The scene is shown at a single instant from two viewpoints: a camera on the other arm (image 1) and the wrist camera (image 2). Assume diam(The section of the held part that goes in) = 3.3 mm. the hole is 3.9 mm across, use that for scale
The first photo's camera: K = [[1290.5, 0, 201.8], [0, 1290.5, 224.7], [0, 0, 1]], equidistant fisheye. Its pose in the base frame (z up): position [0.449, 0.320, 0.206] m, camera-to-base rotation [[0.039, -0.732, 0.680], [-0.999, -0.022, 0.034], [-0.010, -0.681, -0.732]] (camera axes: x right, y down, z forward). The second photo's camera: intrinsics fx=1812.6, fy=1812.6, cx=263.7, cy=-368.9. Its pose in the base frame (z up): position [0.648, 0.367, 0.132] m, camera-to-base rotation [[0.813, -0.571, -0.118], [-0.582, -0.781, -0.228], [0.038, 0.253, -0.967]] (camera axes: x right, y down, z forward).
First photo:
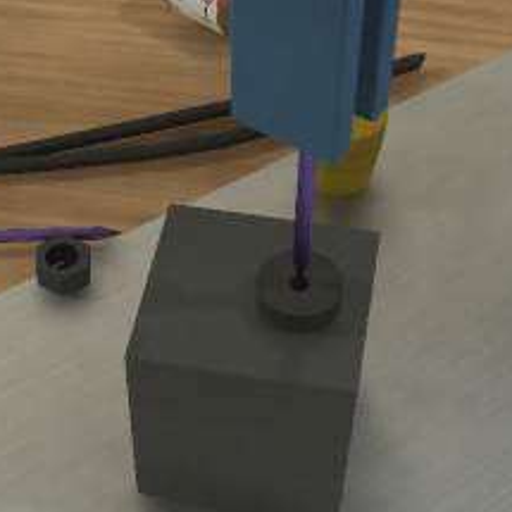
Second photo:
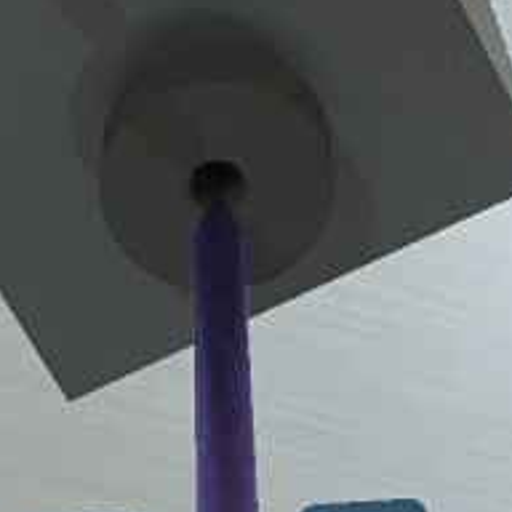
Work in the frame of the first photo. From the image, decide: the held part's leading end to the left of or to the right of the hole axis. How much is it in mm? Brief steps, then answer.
Tip at [299, 277], hole at [299, 281]
Gap along the axis ≈ 1.3 mm
Pushed straight in, it lands at [299, 281]
Its miss has a component of 0.6 px to the left
Scale that way ≈ 5.26 px/mm
Offset = 0.6 / 5.26 = 0.1 mm
Answer: Left, 0.1 mm
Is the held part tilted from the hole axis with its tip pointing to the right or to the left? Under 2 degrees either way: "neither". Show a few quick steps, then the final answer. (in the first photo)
Tip at [299, 277]
30 mm back along its center line: [307, 163]
If it were straight, that would be at [307, 163]
The difference has a component of 0.5 px to the right
At about 5.8 px/mm, that's 0.5 / 5.8 = 0.1 mm
Its rear end leans asin(0.1 / 30) = 0° that way
Answer: neither
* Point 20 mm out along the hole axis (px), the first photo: [305, 209]
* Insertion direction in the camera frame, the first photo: [0.01, 0.68, 0.73]
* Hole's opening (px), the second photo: [217, 188]
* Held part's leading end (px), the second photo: [217, 198]
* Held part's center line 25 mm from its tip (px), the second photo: [225, 446]
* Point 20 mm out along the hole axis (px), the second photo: [222, 374]
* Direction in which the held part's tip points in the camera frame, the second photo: [-0.04, -0.25, 0.97]
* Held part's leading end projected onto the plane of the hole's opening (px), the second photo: [216, 187]
